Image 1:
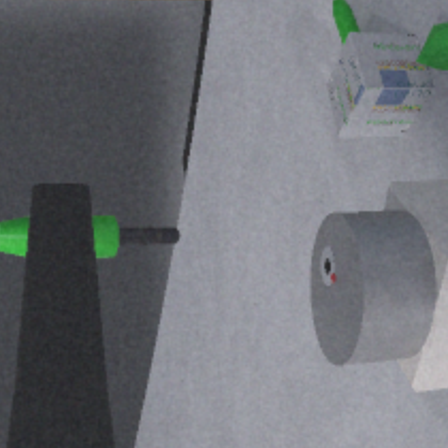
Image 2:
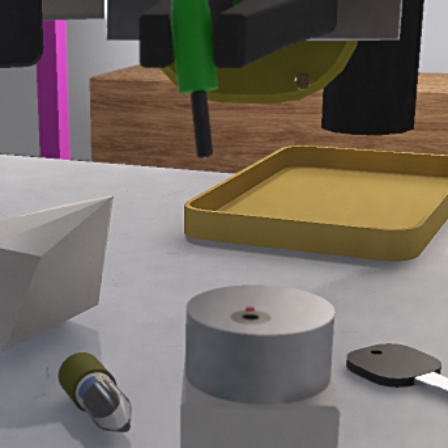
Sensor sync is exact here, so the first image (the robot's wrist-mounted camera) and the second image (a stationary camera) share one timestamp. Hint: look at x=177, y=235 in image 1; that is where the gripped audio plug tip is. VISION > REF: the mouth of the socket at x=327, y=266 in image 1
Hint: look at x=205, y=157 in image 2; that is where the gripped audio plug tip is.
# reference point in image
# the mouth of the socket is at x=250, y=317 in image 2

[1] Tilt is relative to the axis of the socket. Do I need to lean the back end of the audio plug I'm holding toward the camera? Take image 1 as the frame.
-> No.

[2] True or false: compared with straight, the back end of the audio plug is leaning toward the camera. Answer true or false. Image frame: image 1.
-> true

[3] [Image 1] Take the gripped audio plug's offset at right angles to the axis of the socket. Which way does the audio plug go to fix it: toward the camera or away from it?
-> Away from the camera, 7.8 mm.

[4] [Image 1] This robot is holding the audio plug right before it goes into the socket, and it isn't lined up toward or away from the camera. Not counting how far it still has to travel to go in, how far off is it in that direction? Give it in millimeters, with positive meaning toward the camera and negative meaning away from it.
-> +7.8 mm

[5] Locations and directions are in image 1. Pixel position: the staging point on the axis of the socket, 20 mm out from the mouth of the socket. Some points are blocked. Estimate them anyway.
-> x=241, y=270

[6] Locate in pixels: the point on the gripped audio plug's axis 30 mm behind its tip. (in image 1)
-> x=32, y=236

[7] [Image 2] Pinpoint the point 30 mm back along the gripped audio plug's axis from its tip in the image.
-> x=190, y=13

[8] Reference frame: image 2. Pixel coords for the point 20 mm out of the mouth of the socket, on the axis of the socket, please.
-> x=253, y=229

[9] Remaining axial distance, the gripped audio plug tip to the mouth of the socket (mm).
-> 35.1 mm

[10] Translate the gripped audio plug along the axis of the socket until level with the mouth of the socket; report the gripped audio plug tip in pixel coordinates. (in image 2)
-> x=202, y=312

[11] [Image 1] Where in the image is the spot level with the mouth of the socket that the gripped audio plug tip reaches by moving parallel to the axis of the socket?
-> x=339, y=230
